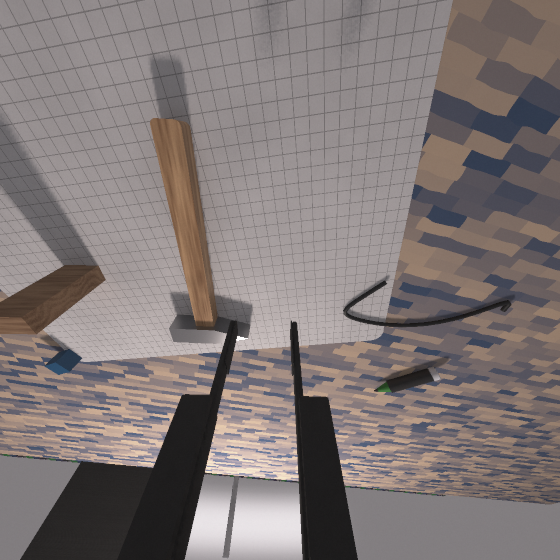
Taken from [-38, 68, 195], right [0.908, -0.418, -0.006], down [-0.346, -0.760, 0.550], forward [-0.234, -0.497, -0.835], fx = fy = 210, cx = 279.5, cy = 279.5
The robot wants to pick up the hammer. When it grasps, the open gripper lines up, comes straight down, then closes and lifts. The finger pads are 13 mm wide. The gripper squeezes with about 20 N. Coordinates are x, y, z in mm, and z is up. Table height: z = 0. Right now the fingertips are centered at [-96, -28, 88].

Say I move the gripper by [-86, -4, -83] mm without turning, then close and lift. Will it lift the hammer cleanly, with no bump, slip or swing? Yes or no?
Yes

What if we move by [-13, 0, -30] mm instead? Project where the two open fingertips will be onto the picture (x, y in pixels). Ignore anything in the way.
[230, 304] and [275, 305]

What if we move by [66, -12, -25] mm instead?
[325, 287] and [374, 288]

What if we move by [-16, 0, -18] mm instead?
[224, 315] and [271, 316]

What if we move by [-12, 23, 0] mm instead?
[204, 308] and [260, 309]

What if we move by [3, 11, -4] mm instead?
[234, 311] and [287, 312]

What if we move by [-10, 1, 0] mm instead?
[224, 329] and [276, 330]

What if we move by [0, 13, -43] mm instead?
[238, 279] and [282, 280]

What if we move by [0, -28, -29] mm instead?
[259, 322] and [301, 323]
